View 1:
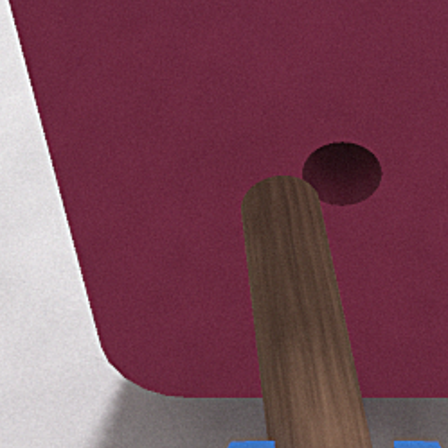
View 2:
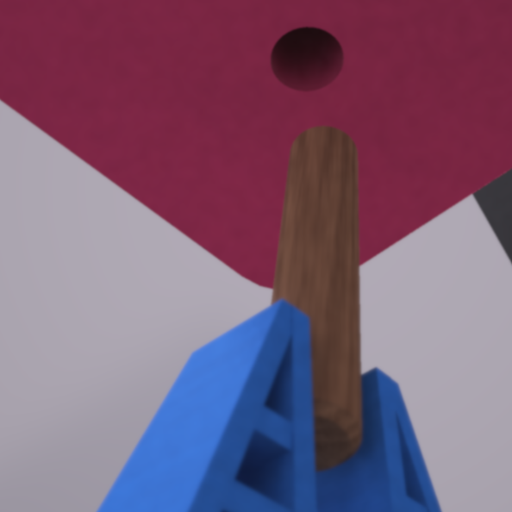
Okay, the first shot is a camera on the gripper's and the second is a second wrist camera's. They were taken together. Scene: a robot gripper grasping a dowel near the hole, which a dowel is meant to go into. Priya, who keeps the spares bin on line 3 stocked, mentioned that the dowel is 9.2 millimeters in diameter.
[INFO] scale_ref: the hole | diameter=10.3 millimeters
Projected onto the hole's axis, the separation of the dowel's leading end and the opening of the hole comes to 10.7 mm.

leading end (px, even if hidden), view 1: (279, 201)
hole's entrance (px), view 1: (342, 174)
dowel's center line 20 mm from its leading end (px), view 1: (299, 324)
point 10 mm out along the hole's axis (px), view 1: (342, 225)
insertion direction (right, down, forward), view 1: [0.00, -0.69, 0.72]
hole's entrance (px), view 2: (307, 60)
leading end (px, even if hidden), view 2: (324, 152)
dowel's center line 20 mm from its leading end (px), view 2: (319, 239)
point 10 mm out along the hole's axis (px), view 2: (310, 98)
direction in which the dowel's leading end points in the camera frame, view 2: [0.06, -0.54, 0.84]
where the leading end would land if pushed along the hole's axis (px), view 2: (319, 109)
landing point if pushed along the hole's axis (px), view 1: (283, 148)
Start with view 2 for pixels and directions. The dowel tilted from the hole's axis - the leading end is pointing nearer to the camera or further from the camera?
further
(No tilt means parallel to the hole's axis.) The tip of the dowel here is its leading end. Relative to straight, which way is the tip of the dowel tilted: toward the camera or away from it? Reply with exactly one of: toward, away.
away
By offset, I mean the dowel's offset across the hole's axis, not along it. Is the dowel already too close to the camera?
No
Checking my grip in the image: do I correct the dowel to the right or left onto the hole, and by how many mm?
Left, 1.0 mm
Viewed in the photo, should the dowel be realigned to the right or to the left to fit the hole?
Left
